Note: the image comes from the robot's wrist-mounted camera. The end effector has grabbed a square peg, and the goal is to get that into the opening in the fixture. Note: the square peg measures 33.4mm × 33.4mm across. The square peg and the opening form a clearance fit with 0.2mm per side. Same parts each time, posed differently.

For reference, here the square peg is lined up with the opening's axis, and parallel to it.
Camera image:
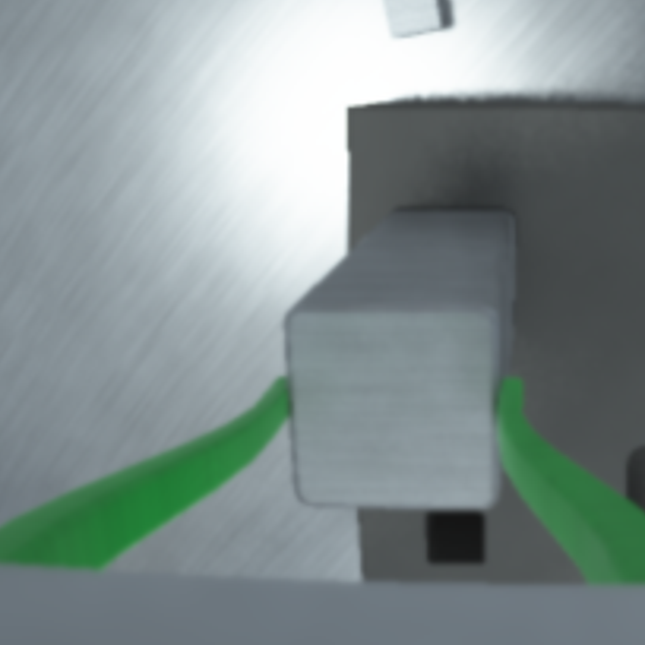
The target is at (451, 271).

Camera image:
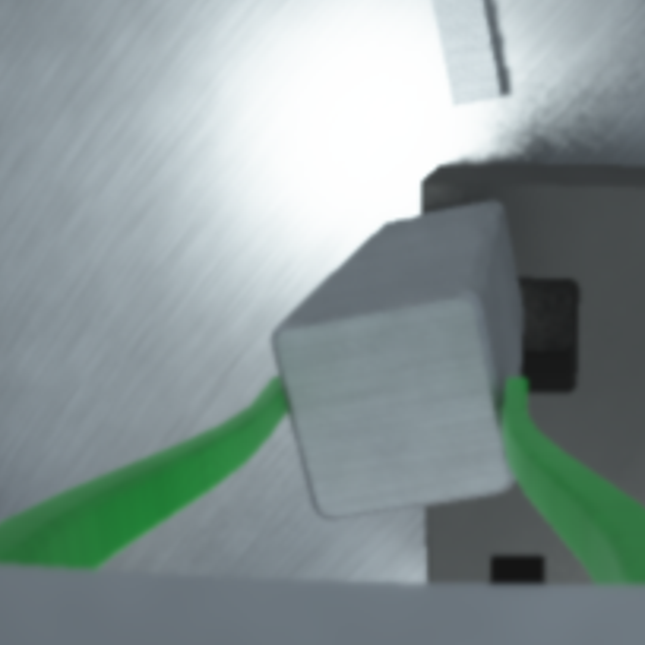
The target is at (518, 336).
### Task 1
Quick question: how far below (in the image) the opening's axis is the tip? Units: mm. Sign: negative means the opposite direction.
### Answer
-22.0
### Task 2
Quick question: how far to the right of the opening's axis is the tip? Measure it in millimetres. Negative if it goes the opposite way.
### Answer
-17.1
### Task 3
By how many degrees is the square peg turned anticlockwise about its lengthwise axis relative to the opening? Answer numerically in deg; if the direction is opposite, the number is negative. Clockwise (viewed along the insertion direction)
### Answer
11
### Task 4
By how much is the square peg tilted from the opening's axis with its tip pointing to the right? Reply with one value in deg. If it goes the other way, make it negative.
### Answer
0
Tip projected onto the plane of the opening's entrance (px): (456, 260)

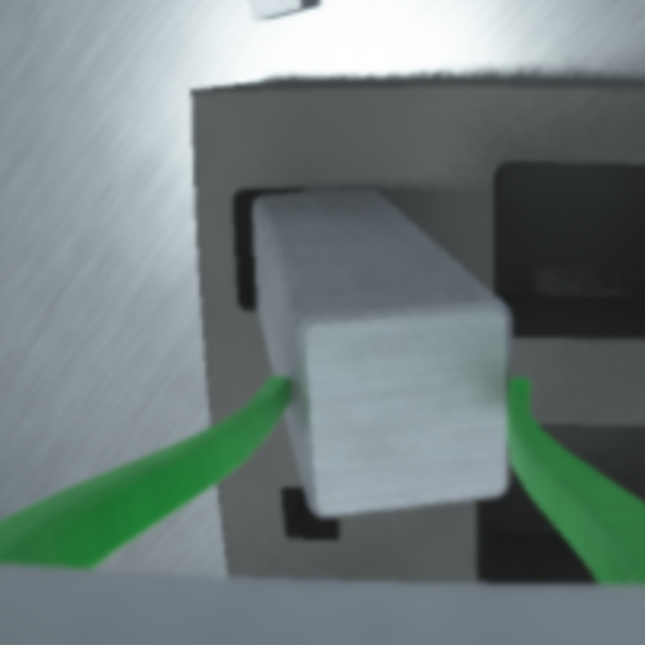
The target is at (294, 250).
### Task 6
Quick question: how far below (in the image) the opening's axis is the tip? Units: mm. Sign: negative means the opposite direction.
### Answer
-0.1
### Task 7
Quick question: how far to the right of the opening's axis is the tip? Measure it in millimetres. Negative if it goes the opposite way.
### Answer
8.2
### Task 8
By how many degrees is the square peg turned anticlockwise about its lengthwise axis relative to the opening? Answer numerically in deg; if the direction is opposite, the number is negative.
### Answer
0
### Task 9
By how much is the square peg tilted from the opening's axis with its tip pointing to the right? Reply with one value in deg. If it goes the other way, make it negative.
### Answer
-19
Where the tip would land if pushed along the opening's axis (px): (324, 249)

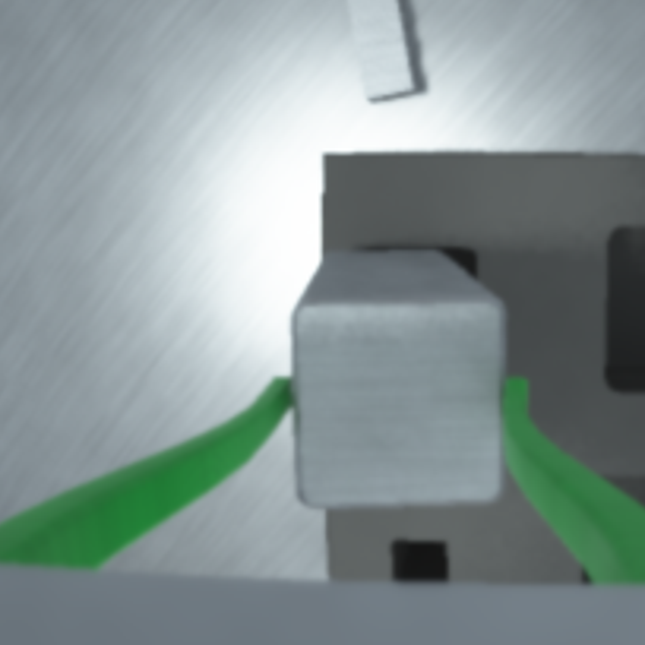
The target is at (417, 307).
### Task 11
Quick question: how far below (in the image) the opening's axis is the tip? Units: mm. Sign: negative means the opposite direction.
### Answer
-0.2
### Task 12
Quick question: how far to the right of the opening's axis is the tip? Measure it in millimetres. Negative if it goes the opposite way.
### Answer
-7.1
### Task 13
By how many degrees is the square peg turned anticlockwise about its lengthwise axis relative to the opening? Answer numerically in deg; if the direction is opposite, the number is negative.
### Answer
0
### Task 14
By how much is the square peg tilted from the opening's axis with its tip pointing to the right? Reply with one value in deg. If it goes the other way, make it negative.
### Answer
-9
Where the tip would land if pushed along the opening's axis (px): (392, 306)

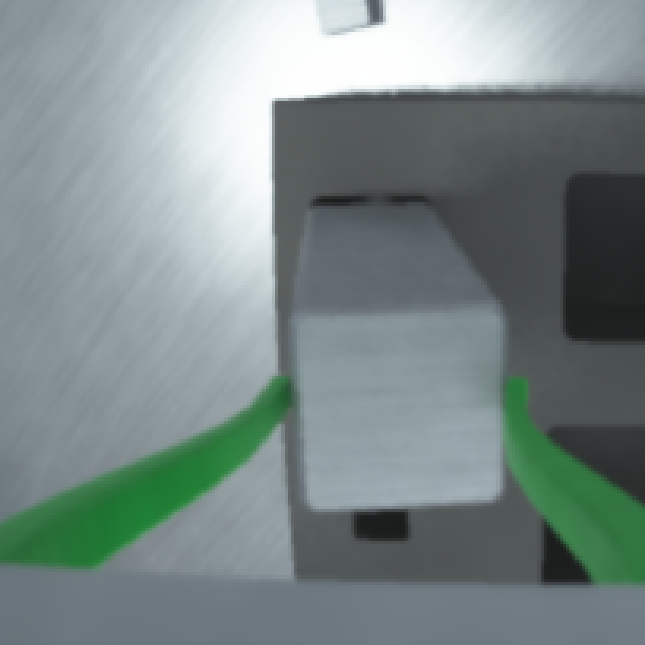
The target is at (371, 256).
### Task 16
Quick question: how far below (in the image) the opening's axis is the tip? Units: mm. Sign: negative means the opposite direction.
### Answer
0.1
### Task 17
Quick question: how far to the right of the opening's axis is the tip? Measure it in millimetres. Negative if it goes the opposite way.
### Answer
2.2
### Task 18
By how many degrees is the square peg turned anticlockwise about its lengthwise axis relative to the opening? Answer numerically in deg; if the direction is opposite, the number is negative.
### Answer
0
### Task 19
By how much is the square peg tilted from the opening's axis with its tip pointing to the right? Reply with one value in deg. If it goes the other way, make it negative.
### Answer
-11
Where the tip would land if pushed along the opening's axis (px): (379, 257)

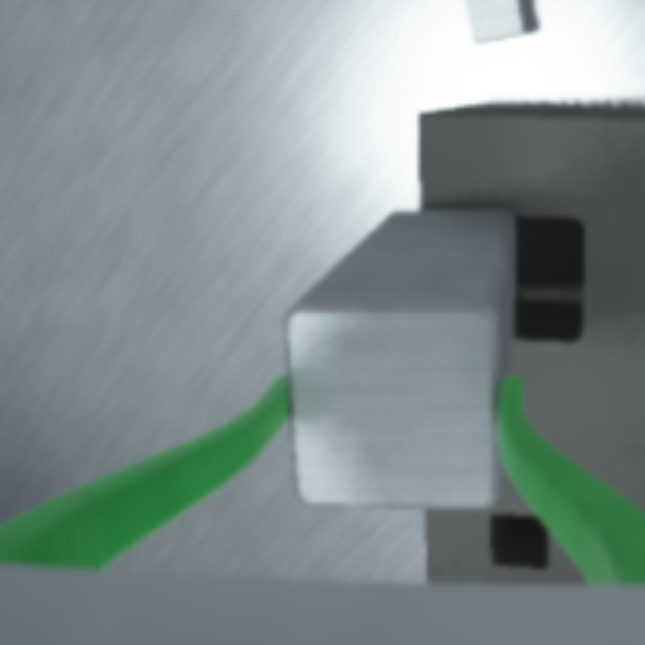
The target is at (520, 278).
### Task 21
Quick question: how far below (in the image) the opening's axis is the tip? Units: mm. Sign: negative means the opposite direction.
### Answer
-2.7
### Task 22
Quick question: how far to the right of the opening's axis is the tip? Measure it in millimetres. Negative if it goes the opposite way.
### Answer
-17.6
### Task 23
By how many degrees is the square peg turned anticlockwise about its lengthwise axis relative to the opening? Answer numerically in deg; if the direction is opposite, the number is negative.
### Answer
0
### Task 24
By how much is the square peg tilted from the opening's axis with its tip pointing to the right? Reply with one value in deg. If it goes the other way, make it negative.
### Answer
-8
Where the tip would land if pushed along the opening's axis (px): (455, 268)

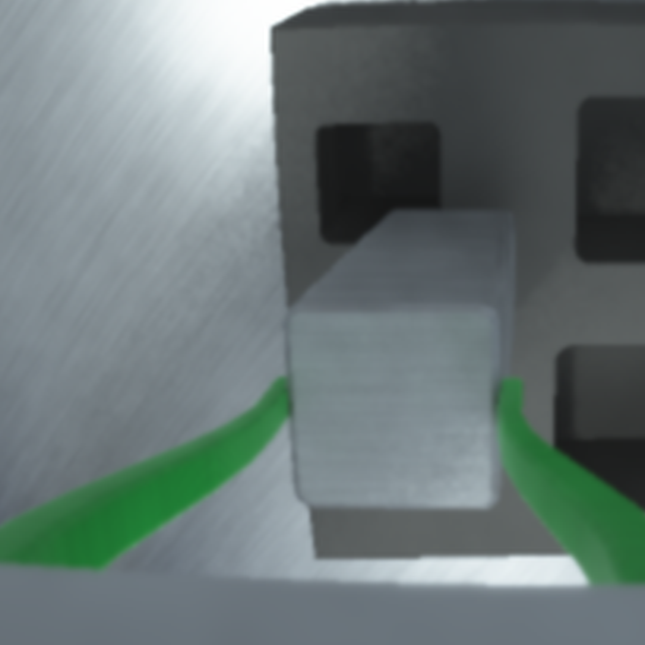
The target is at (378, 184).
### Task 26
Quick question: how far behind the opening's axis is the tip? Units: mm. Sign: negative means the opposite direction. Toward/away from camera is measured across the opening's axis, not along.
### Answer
15.3
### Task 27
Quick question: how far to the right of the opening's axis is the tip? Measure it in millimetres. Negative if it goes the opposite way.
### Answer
24.1
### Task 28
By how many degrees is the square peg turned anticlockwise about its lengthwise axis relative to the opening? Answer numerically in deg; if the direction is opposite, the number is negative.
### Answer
-1
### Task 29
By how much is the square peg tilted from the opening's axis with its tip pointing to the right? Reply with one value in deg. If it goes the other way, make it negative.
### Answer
5
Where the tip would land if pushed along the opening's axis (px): (453, 255)

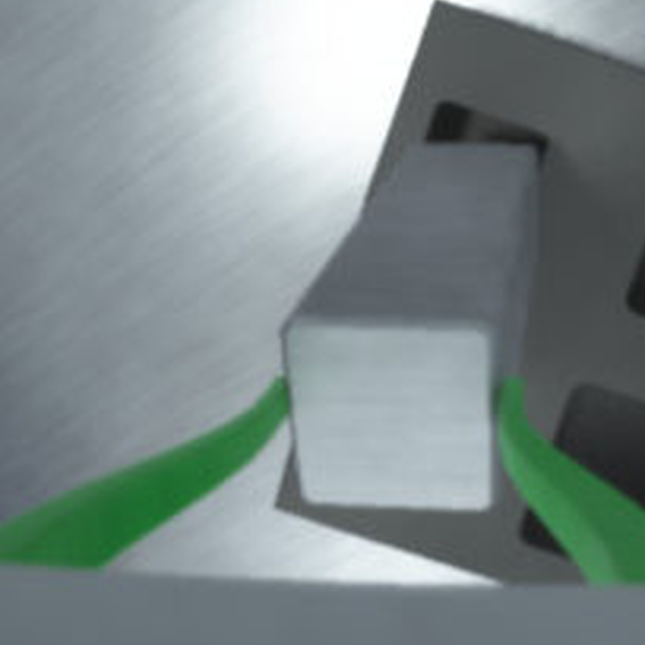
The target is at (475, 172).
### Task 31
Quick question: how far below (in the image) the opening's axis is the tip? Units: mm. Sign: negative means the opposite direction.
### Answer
5.5
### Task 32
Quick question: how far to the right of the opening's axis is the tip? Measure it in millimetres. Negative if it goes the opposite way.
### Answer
1.3
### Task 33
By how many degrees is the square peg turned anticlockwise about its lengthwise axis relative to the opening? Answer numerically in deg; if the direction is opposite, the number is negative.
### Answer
19
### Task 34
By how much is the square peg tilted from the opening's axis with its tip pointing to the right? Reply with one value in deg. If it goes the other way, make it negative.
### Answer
3
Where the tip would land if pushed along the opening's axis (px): (480, 191)
